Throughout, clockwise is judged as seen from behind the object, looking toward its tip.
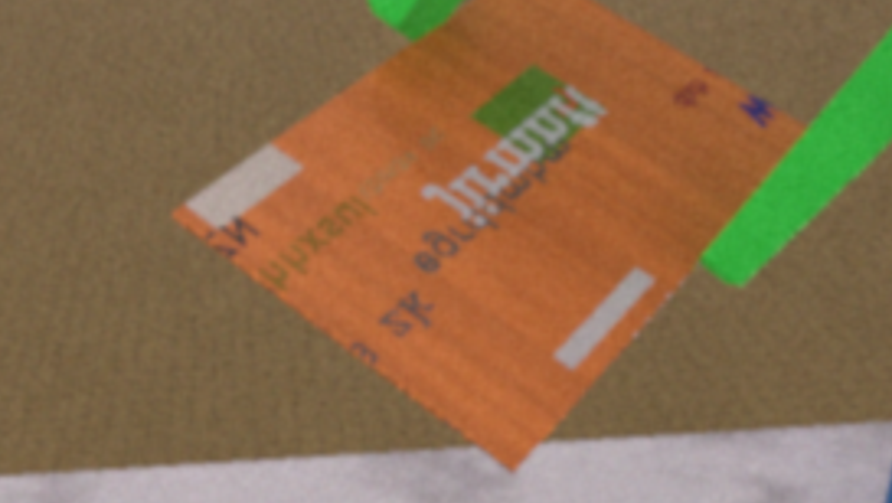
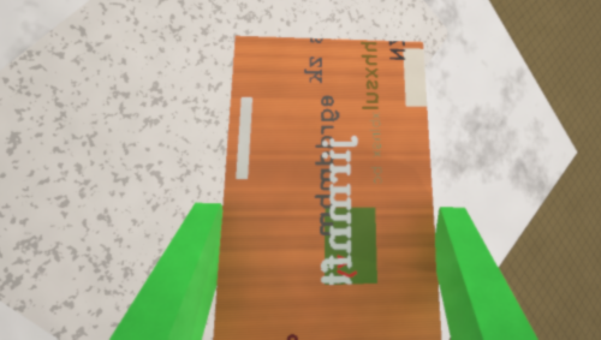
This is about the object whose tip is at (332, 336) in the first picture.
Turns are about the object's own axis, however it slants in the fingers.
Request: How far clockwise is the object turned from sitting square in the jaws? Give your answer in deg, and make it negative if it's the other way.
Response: 5
